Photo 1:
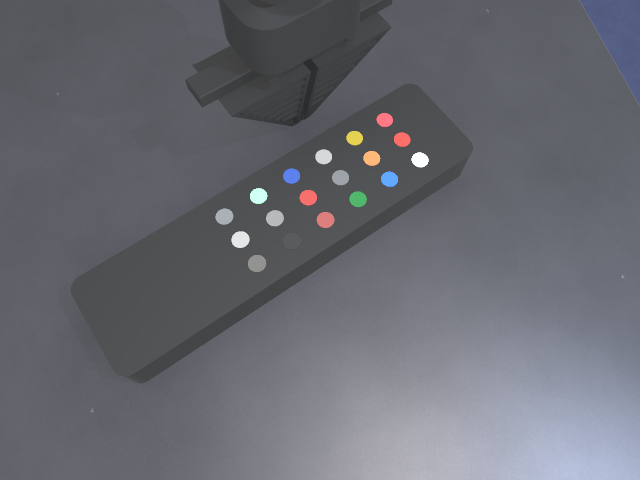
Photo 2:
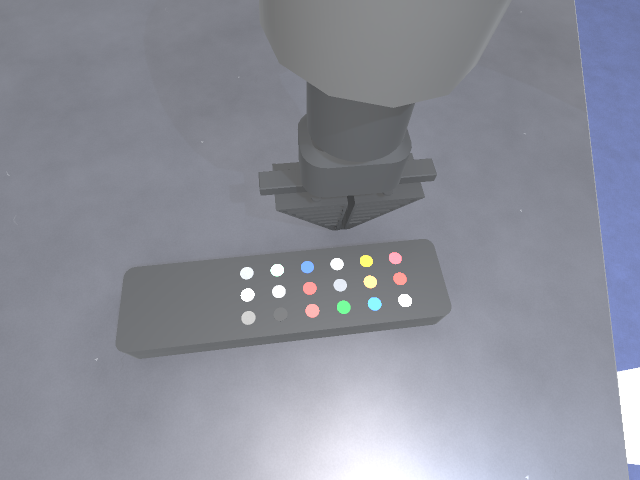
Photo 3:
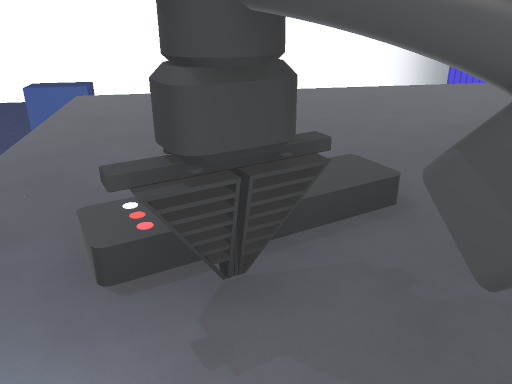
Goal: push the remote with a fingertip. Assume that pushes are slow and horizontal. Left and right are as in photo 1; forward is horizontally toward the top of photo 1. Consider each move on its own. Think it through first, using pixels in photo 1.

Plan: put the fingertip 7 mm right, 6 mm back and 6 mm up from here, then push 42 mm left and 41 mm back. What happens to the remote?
Center of mass: (284, 222)
Path: (312, 120) to (210, 204)
Looking along the push, its line passes 27 mm right of the center of mass.
The fingertip meets that side 80° from head-on, so it slides along it, and the force ends up near the center of mass.
Answer: It slides along with almost no turn.

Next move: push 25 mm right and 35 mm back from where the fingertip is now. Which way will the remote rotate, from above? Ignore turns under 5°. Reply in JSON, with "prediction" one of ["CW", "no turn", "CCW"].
Center of mass: (284, 222)
Path: (297, 116) to (353, 184)
Looking along the push, its line passes 35 mm left of the center of mass.
Pushing on the left turns it clockwise.
Answer: {"prediction": "CW"}

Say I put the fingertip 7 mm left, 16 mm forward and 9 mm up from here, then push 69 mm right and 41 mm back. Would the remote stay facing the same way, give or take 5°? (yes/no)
Center of mass: (284, 222)
Path: (281, 75) to (441, 153)
Looking along the push, its line passes 60 mm left of the center of mass.
Pushing on the left turns it clockwise.
Answer: no

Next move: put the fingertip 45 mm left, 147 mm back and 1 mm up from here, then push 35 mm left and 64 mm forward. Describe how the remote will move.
Center of mass: (284, 222)
Path: (161, 462) to (91, 288)
Looking along the push, its line passes 80 mm left of the center of mass.
Pushing on the left turns it clockwise.
Answer: It slides, and turns clockwise by about 25° (seen from above).

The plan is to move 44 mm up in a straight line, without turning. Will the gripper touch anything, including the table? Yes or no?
Path of the gripper's tip: (297, 116) to (293, 48)
Height above the table: 4 mm to 49 mm
Nothing is in the way.
Answer: No
